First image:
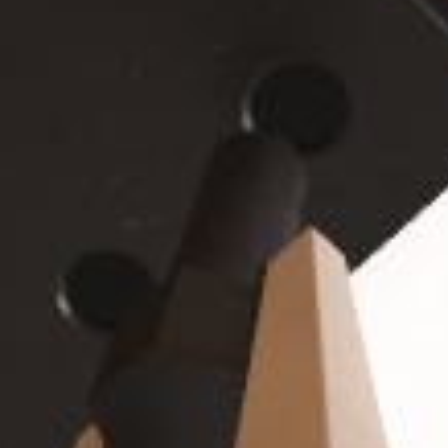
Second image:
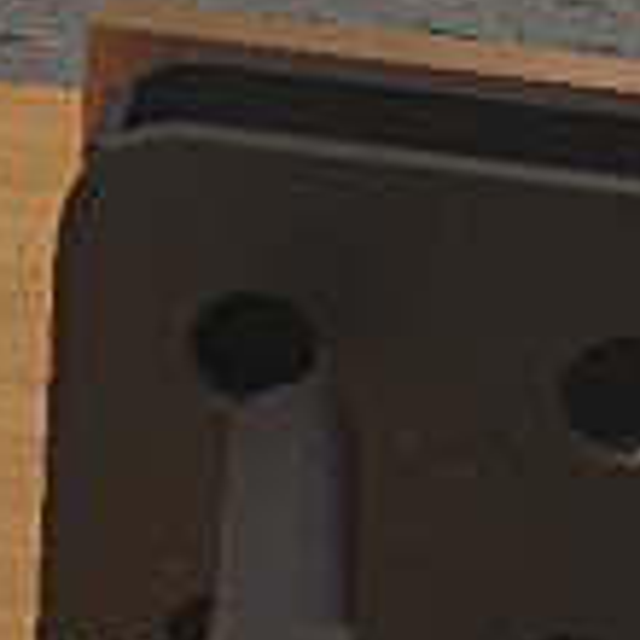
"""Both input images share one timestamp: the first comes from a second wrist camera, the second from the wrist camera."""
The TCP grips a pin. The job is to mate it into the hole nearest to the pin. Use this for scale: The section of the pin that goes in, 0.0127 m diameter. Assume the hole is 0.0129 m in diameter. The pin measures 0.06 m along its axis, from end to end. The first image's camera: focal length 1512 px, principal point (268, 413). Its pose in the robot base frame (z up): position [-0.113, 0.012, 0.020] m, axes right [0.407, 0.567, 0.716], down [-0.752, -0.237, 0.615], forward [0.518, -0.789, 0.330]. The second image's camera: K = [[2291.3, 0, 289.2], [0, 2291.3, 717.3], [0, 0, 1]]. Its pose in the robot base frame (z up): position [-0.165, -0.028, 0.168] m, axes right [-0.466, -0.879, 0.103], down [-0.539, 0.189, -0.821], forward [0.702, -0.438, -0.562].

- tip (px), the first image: (255, 177)
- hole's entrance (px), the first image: (296, 112)
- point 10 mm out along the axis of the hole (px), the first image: (294, 139)
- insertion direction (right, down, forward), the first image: [0.05, -0.51, 0.86]
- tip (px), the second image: (295, 441)
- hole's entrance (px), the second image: (254, 355)
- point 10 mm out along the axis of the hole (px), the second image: (246, 398)
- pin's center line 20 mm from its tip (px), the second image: (289, 548)
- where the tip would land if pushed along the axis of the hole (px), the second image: (305, 372)
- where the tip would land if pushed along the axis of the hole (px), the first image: (262, 133)

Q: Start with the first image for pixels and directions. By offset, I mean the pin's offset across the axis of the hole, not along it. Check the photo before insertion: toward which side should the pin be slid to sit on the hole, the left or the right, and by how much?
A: The right, 4.3 mm

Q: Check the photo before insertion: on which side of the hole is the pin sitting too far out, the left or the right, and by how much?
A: The left, 4.3 mm

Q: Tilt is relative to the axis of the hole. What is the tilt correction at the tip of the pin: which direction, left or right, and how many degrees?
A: Left, 3°

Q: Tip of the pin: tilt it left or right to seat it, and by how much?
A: Left by 3°

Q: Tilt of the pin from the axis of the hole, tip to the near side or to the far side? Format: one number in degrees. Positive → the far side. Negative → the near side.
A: -1

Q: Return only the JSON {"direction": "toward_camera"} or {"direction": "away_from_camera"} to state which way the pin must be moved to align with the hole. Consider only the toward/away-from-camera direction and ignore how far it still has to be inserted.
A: {"direction": "toward_camera"}

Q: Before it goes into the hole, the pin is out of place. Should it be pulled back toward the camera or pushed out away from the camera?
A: Pulled back

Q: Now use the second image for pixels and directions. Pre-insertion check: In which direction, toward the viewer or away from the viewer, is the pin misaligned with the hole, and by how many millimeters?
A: Away from the viewer, 0.9 mm

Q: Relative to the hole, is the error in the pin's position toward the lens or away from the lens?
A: Away from the lens
